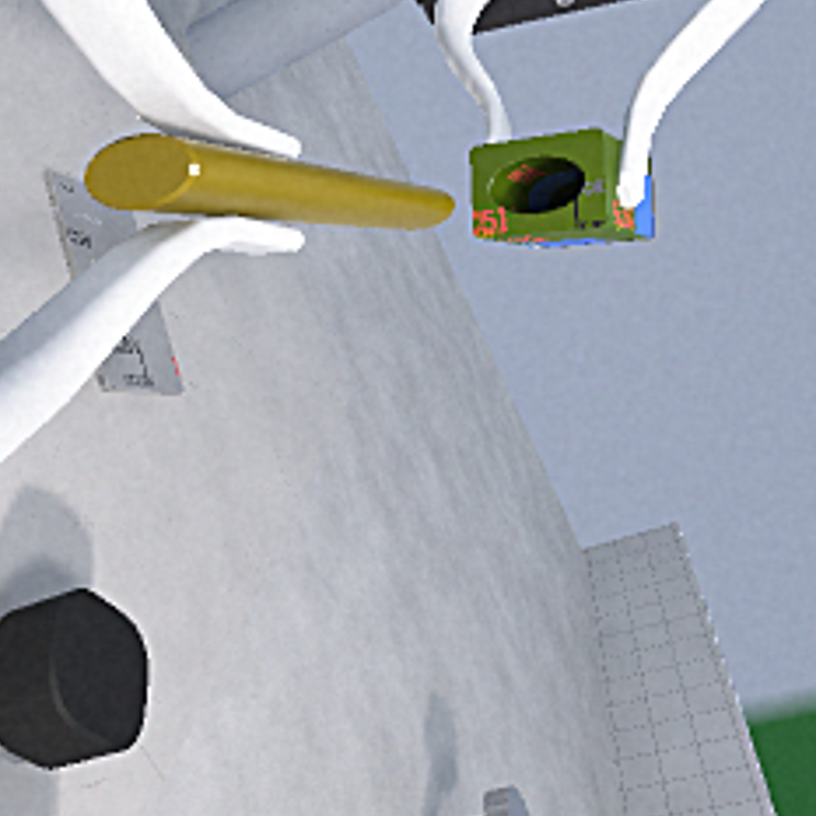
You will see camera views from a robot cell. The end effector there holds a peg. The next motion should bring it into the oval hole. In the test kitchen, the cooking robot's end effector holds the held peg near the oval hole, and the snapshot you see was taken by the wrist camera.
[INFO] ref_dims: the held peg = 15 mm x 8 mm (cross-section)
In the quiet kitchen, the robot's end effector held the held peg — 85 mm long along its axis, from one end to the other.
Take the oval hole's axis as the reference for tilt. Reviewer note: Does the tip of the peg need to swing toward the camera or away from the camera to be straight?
The tip needs to swing 6° toward the camera.
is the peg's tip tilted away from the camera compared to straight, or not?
yes
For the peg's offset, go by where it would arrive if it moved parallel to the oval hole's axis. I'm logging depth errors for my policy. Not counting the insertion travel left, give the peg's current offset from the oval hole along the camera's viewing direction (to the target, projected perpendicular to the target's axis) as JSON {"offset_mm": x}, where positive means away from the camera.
{"offset_mm": 18.2}
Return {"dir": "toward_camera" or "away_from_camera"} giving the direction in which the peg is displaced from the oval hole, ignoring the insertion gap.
{"dir": "away_from_camera"}
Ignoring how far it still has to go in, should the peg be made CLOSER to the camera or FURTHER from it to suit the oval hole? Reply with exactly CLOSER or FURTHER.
CLOSER
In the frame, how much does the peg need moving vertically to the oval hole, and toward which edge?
9.2 mm, toward the top edge
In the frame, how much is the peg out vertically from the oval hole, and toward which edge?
9.2 mm, toward the bottom edge
